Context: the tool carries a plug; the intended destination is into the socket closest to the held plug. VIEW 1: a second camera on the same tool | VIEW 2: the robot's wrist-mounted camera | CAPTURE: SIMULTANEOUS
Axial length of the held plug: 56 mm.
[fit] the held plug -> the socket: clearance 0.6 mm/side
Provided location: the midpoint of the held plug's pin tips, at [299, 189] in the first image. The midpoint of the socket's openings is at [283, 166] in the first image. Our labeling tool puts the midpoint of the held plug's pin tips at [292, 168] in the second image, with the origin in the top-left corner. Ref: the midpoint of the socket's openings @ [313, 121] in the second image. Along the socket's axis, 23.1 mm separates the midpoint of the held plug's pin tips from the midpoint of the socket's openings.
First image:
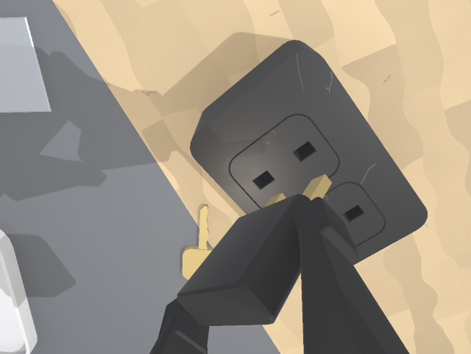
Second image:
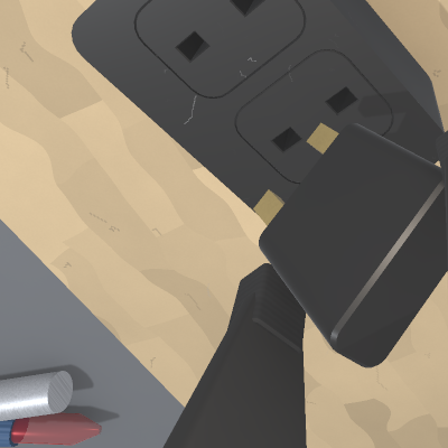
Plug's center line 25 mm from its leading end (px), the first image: [269, 233]
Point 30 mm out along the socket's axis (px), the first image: [291, 201]
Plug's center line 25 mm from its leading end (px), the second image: [334, 205]
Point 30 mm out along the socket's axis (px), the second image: [304, 181]
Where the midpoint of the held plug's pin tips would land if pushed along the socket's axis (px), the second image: [301, 123]
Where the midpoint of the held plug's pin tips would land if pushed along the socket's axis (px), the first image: [292, 164]
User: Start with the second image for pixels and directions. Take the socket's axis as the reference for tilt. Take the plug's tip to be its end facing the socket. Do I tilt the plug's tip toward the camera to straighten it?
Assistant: Yes.
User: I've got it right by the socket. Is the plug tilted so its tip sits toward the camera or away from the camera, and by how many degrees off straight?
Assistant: Tip away from the camera, 19°
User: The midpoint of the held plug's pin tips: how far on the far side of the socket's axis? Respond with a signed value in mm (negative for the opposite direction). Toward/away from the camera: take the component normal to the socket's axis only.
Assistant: 1.7
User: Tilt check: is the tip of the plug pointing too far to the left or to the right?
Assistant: left
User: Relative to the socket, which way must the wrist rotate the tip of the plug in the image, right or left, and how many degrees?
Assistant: Right, 26 degrees
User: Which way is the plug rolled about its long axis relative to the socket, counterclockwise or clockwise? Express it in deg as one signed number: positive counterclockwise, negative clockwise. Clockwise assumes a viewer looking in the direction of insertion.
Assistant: 3
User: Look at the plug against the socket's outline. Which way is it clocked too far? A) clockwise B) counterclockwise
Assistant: B
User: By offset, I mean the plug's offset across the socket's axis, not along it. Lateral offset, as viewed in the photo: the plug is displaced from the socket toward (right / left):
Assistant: Left
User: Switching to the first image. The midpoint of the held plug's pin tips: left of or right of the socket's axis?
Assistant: Right
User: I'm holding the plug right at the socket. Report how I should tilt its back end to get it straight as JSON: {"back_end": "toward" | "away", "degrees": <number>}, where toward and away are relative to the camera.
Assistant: {"back_end": "toward", "degrees": 4}
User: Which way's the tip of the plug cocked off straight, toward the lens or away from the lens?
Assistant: Toward
